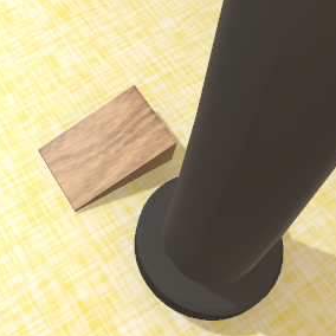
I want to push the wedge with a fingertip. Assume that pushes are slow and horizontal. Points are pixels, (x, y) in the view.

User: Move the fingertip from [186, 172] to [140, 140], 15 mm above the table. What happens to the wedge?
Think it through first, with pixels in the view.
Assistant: In the view, it goes mostly left.
The center of mass is at [118, 143].
The push's line passes above the center of mass.
Pushing left, above the center of mass, turns it counterclockwise.
Answer: It slides, and turns counterclockwise by about 15° (seen from above).
